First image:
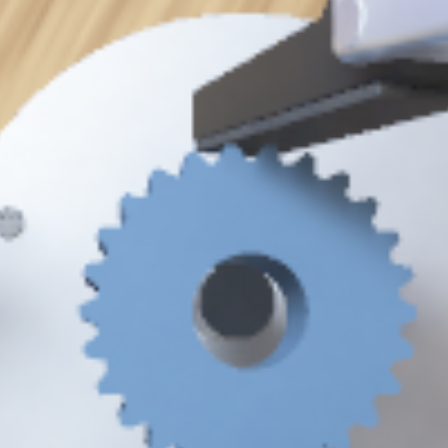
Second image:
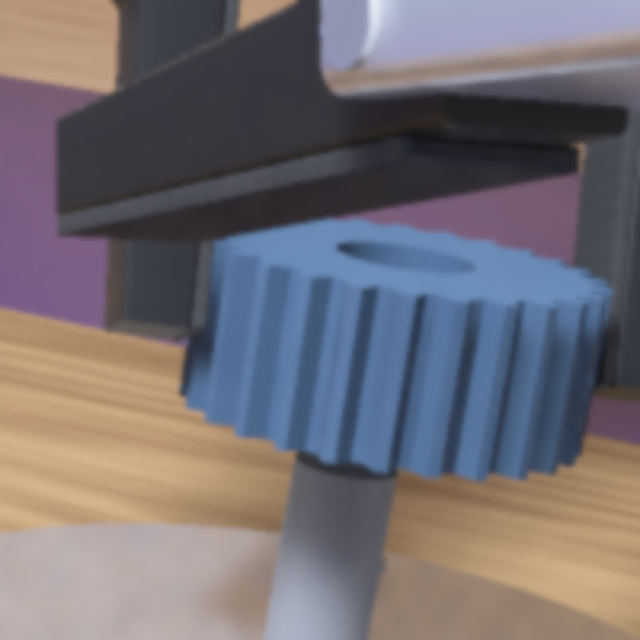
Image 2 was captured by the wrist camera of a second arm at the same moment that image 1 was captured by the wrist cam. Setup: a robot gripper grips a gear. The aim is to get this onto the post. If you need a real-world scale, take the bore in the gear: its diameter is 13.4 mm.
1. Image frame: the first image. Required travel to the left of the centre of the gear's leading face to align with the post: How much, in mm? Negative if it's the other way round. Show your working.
Leading end at (235, 316), post at (237, 300)
Gap along the axis ≈ 5.0 mm
Pushed straight on, it lands at (231, 317)
Its miss has a component of 5.7 px to the left
Scale that way ≈ 7.52 px/mm
Offset = 5.7 / 7.52 = 0.8 mm
Answer: -0.8
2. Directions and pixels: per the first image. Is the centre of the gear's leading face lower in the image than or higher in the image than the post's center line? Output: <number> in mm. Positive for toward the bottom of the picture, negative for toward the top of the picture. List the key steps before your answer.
Leading end at (235, 316), post at (237, 300)
Gap along the axis ≈ 5.0 mm
Pushed straight on, it lands at (231, 317)
Its miss has a component of 16.6 px toward the bottom of the picture
Scale that way ≈ 7.56 px/mm
Offset = 16.6 / 7.56 = 2.2 mm
Answer: 2.2
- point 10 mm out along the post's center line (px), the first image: (245, 297)
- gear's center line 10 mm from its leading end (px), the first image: (244, 313)
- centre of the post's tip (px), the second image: (346, 463)
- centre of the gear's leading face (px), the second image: (378, 419)
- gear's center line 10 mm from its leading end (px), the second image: (395, 319)
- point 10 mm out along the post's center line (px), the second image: (363, 365)
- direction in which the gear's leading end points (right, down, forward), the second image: [-0.13, 0.96, 0.26]
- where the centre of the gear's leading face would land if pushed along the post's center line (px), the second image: (369, 468)
